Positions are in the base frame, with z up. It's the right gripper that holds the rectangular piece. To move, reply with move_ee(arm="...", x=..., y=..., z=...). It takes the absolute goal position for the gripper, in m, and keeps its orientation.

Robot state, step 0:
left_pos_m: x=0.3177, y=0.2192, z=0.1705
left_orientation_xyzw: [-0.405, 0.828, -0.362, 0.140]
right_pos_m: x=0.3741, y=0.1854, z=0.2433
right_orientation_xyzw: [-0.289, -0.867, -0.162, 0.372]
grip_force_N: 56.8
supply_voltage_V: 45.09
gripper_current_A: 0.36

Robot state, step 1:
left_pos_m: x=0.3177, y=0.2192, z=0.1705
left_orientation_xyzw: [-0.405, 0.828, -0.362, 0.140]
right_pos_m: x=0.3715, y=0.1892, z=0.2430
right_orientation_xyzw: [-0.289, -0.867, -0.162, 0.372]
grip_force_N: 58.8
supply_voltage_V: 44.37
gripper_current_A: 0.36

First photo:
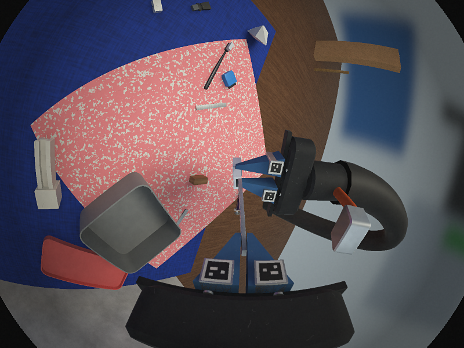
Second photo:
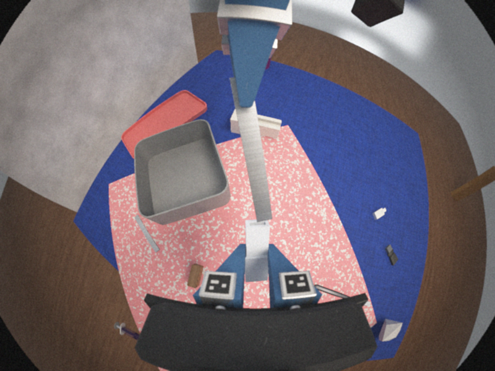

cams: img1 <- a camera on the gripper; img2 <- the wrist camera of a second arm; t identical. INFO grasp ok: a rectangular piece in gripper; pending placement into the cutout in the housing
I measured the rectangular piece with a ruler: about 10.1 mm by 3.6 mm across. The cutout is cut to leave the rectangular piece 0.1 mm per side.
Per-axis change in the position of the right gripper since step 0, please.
x=-0.0026, y=0.0038, z=-0.0003

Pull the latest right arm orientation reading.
[-0.289, -0.867, -0.162, 0.372]
